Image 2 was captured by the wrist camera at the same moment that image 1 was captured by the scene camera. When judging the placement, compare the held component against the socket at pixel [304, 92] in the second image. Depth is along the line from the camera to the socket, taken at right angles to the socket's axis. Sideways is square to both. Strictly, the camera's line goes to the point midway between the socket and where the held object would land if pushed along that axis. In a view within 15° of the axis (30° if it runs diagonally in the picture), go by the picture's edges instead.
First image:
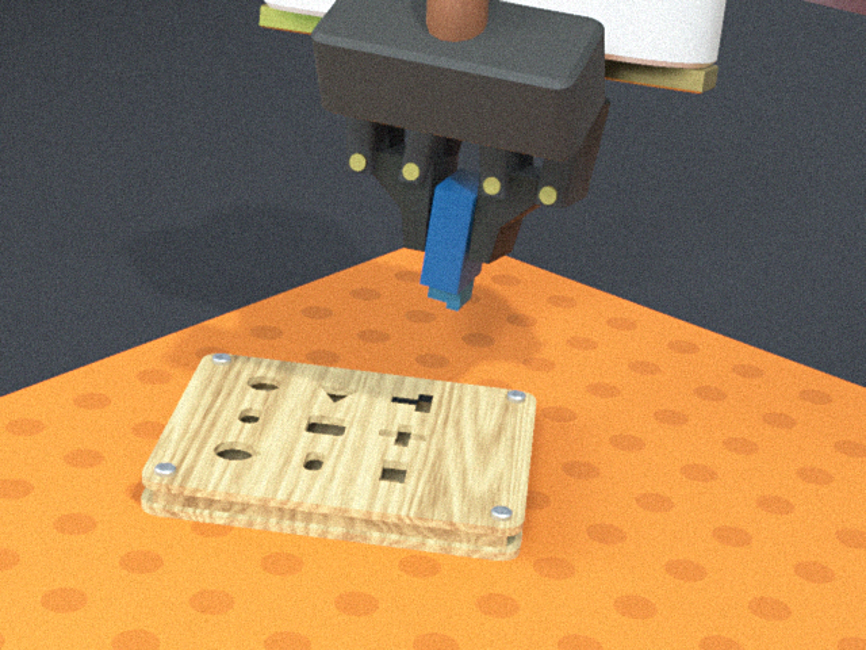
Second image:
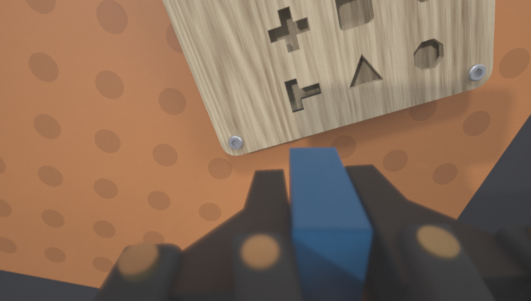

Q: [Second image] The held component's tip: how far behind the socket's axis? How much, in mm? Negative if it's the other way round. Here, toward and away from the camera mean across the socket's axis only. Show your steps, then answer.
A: The second image: tip at (308, 170), socket at (304, 92)
The first image: tip at (446, 300), socket at (411, 401)
Let g be the gap along the axis, d the offset away from the second image's camera, and s the offset to the right in the second image
s ≈ -8.1 mm
In the second image it looks 17.8 mm out along the axis: 0.24 g + 0.95 d + 0.19 s = 17.8
In the first image it looks 28.2 mm out along the axis: 0.9 g + 0.44 d - 0.04 s = 28.2
Solving: g = 24.0 mm, d = 14.3 mm
Final answer: 14.3
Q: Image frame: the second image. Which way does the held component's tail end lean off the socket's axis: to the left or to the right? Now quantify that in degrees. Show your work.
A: Tip at (308, 170)
30 mm back along its center line: (324, 257)
If it were straight, that would be at (335, 254)
The difference has a component of 11.6 px to the left
At about 5.96 px/mm, that's 11.6 / 5.96 = 1.9 mm
Its tail end leans asin(1.9 / 30) = 4° that way, so its tip points to the right
Final answer: Left, 4°
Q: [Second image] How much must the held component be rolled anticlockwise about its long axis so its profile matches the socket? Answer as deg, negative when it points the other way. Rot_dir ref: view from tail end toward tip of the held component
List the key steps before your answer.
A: Across its tip, its midline runs from (290, 170) to (327, 170)
Matched to the socket, that would run from (291, 174) to (326, 166)
So it's rolled about 15° clockwise
Final answer: 15
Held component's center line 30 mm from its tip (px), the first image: (464, 197)
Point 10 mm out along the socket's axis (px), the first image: (414, 368)
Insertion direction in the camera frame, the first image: [-0.09, 0.91, 0.40]
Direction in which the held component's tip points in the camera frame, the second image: [0.06, -0.42, 0.91]
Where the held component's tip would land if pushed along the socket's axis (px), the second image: (298, 139)
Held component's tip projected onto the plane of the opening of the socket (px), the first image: (438, 380)
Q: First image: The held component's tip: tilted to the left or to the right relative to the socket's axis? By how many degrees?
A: Left, 4°
